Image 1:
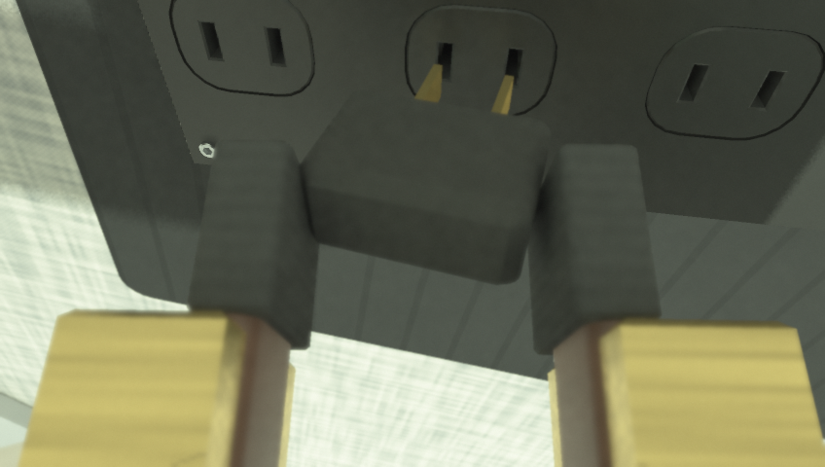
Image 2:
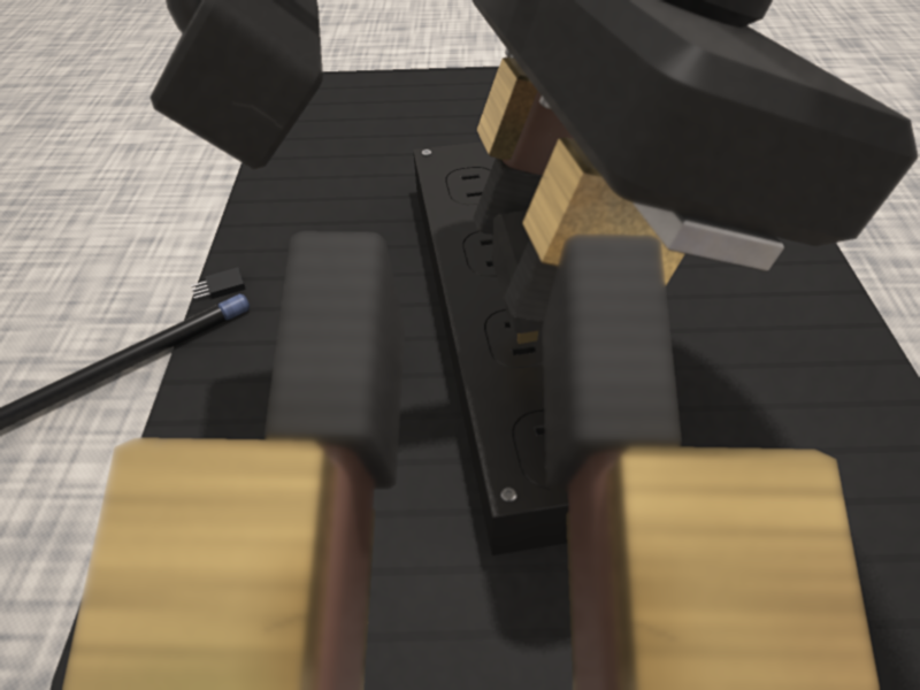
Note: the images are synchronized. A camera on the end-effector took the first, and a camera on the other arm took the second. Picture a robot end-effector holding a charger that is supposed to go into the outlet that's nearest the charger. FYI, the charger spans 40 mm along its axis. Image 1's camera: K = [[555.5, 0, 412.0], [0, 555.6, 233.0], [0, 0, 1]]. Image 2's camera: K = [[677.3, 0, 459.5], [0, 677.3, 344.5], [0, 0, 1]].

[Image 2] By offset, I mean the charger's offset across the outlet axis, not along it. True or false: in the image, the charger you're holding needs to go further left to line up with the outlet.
True

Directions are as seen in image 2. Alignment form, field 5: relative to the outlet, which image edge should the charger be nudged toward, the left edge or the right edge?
Left edge

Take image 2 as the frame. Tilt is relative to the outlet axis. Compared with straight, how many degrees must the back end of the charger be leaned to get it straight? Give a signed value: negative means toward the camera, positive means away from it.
+9°

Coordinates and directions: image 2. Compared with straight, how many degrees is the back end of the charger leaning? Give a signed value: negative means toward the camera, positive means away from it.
-9°
